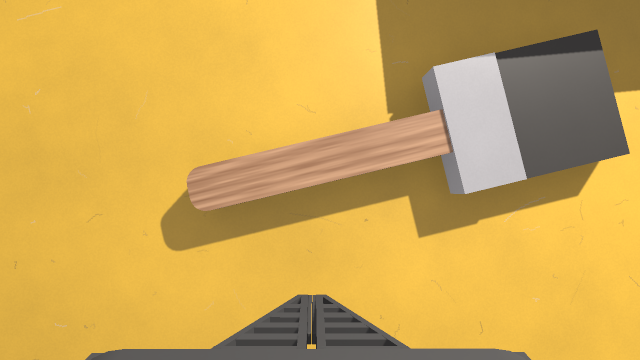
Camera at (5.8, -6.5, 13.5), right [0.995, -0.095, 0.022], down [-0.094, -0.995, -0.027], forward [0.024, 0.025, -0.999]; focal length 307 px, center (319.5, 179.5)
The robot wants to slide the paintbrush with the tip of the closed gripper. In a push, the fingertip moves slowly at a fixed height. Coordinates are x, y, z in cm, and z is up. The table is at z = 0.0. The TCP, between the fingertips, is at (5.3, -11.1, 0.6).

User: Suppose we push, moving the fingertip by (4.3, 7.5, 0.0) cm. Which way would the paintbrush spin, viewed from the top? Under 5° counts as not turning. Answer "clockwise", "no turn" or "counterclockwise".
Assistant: clockwise

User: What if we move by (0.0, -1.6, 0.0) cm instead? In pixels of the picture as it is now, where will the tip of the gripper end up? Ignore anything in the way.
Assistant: (315, 338)
